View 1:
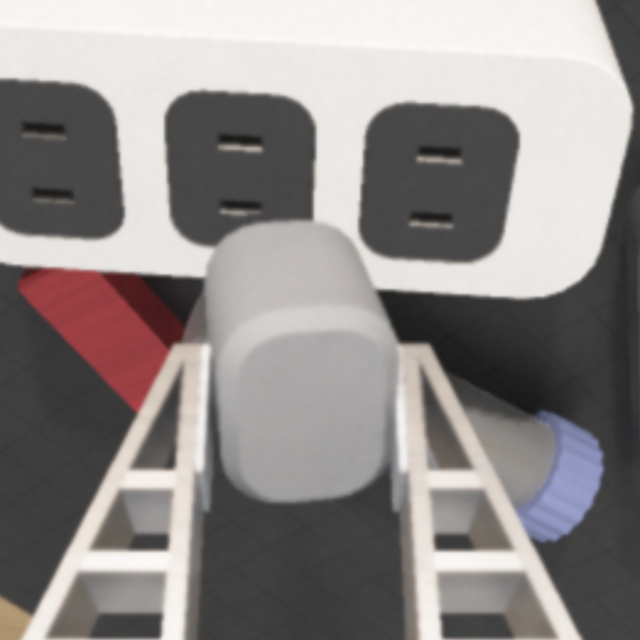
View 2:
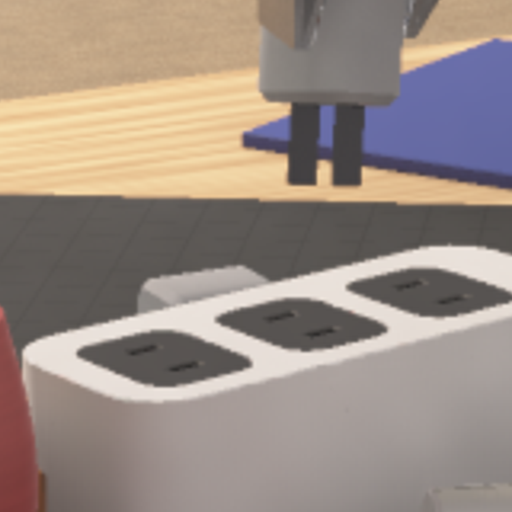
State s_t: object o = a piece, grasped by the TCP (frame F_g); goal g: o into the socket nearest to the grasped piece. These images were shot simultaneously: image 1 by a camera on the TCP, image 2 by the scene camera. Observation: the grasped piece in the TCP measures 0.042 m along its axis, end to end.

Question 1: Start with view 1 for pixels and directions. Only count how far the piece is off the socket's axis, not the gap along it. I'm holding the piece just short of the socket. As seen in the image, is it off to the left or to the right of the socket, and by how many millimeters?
To the right, 6.8 mm

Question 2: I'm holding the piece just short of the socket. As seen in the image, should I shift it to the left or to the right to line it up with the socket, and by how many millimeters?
To the left, 6.8 mm

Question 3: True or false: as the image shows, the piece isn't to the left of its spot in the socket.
True

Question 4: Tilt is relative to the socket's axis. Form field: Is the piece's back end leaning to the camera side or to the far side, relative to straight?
The back end leans 12° to the camera side.

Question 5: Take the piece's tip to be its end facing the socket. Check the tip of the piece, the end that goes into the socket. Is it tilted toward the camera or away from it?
Away from it

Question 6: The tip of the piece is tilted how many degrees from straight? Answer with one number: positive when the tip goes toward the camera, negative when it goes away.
-12°

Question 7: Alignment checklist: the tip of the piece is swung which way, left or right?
left

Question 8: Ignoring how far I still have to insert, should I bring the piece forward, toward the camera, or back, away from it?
I should bring it back.
